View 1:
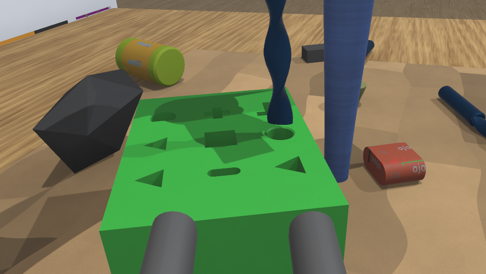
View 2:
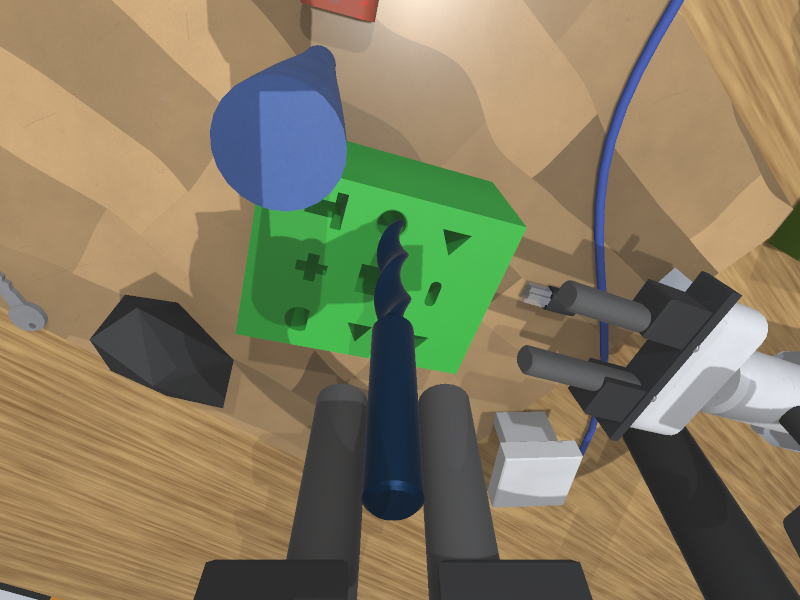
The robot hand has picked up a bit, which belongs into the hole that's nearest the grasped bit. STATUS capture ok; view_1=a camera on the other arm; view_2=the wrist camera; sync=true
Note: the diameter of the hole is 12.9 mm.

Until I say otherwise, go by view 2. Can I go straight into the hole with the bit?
Not yet. Tilt the bit's tail end 4.1 degrees to the right, pivoting on its leading end. Then slide it straight in.
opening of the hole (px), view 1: (280, 132)
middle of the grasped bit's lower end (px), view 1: (280, 122)
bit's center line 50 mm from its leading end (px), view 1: (275, 16)
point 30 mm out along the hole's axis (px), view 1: (280, 74)
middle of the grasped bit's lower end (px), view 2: (392, 230)
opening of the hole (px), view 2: (391, 224)
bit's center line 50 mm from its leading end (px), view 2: (392, 292)
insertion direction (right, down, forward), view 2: [-0.07, -0.54, 0.84]
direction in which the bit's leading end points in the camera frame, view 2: [0.00, -0.54, 0.84]
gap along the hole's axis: 5.7 mm
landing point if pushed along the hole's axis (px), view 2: (391, 225)
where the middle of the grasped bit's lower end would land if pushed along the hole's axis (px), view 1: (280, 132)
